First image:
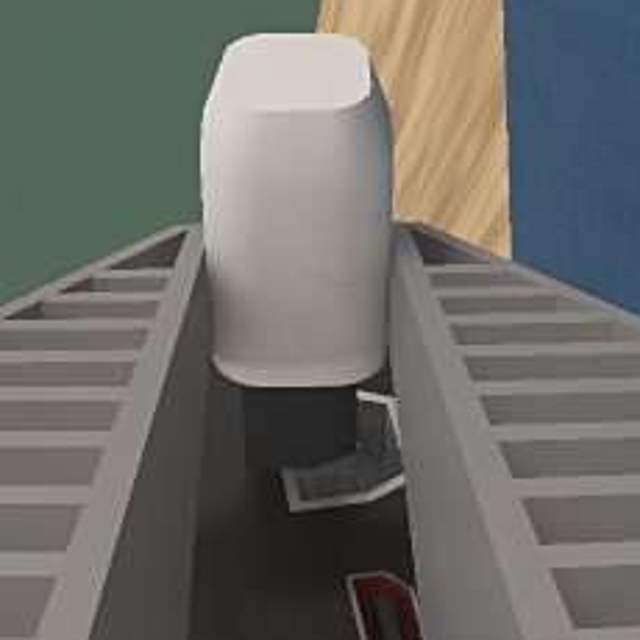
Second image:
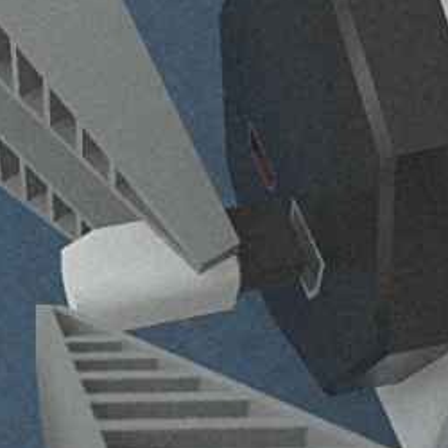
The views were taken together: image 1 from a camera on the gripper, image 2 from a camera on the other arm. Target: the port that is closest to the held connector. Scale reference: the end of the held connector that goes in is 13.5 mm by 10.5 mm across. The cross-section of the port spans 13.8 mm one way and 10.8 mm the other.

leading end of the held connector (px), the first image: (300, 420)
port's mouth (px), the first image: (342, 444)
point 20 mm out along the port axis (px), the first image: (344, 287)
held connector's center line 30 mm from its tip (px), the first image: (297, 167)
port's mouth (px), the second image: (303, 254)
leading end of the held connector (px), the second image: (289, 245)
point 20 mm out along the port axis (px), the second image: (195, 275)
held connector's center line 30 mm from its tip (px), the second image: (123, 277)
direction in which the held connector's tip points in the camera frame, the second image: [0.98, -0.19, 0.05]
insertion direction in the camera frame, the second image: [0.98, -0.19, 0.05]
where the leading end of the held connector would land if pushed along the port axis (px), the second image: (307, 241)
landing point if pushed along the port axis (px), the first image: (301, 445)
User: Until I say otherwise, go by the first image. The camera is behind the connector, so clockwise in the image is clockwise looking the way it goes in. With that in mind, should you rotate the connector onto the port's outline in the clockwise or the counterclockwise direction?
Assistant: Rotate it in the counterclockwise direction.
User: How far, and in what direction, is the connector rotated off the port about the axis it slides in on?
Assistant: 9 degrees clockwise
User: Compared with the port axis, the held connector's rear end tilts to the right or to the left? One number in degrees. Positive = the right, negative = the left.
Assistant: 0
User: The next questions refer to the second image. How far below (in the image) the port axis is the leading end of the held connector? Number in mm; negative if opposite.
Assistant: -2
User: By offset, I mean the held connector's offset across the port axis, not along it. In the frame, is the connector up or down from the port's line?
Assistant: It's up from the line in the frame.
